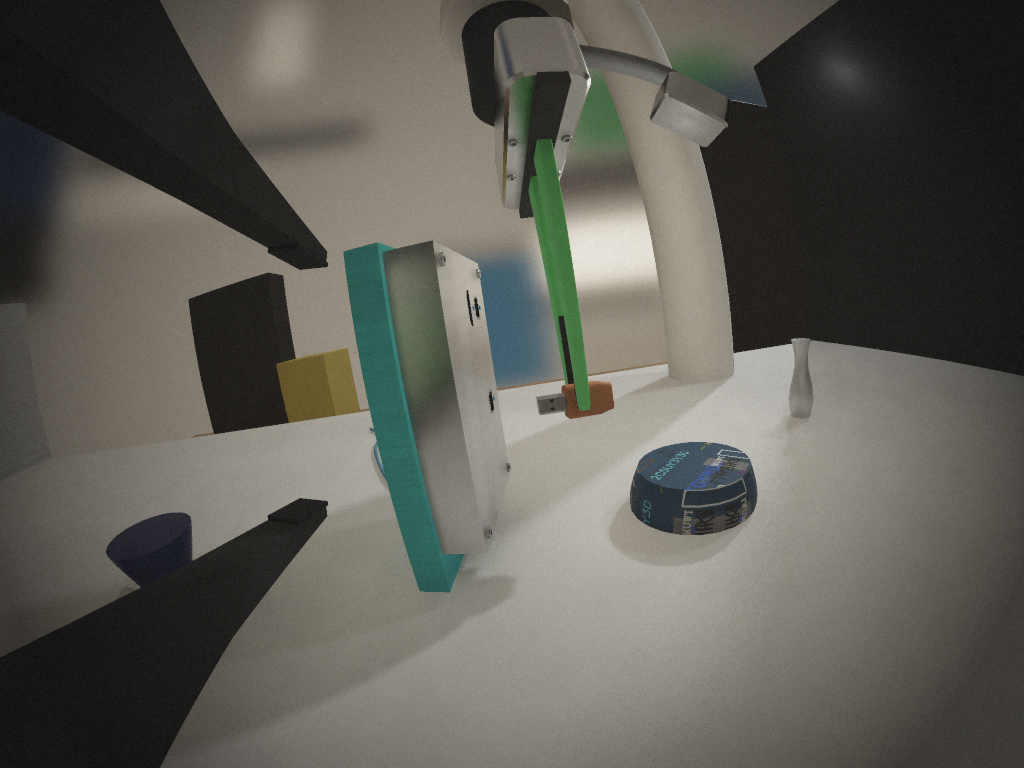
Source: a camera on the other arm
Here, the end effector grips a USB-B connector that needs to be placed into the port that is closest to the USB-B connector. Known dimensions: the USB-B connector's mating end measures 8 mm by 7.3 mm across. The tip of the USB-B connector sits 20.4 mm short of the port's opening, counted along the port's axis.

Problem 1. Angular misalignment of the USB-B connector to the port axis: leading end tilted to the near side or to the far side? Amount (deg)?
9° to the near side
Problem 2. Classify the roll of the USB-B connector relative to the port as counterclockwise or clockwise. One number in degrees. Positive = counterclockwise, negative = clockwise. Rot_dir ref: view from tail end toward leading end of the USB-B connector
-9
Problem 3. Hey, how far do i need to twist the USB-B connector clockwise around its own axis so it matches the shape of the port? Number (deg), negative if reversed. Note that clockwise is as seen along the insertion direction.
-9
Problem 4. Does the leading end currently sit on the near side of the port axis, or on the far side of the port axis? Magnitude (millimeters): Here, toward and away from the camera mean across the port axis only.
Unclear from this view: probably between 6.0 mm to the near side and 4.0 mm to the far side. A closer look or another angle would help.
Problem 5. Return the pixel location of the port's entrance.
(491, 401)
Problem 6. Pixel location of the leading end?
(538, 406)
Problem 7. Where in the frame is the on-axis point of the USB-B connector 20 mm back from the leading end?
(582, 399)
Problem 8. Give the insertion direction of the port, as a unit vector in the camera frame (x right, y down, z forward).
[-0.98, 0.12, 0.13]
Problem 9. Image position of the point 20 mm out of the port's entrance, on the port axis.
(536, 396)
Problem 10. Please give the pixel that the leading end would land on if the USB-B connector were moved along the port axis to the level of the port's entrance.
(492, 411)
